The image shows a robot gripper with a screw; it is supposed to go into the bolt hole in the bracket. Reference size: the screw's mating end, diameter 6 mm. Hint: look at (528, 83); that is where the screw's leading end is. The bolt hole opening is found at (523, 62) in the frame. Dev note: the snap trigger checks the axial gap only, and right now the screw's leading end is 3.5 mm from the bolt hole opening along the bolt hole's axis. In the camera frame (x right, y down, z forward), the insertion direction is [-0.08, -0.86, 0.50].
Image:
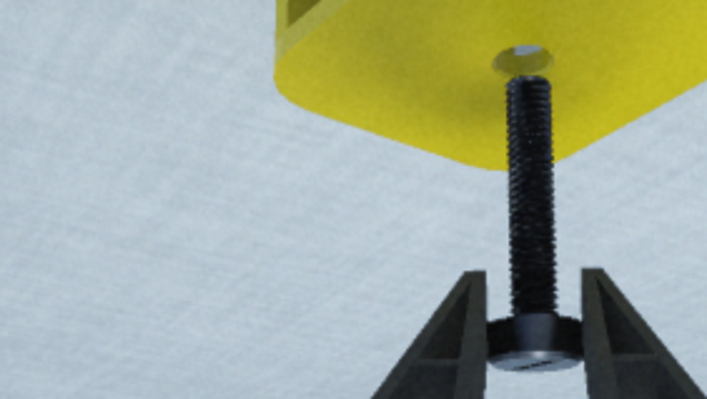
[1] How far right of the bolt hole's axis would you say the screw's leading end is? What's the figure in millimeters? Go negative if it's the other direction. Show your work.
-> Leading end at (528, 83), bolt hole at (523, 62)
Gap along the axis ≈ 3.5 mm
Pushed straight in, it lands at (526, 60)
Its miss has a component of 3.1 px right
Scale that way ≈ 7.71 px/mm
Offset = 3.1 / 7.71 = 0.4 mm
Answer: 0.4
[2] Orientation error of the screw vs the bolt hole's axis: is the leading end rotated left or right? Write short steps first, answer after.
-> Leading end at (528, 83)
30 mm back along its center line: (534, 314)
If it were straight, that would be at (551, 305)
The difference has a component of 18.0 px left
At about 8.54 px/mm, that's 18.0 / 8.54 = 2.1 mm
Its tail end leans asin(2.1 / 30) = 4° that way, so its leading end points right
Answer: right
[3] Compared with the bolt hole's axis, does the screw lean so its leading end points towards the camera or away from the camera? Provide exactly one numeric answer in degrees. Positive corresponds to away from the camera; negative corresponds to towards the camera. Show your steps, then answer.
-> If it were straight, the screw would be seen about 59° from end-on
It's seen about 66° from end-on
Its tail end leans 66 - 59 = 7° away from the camera, so its leading end points towards the camera
Answer: -7
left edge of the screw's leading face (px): (505, 84)
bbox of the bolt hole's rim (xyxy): [494, 47, 551, 77]
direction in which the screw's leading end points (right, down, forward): [-0.02, -0.91, 0.41]
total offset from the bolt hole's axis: 0.6 mm
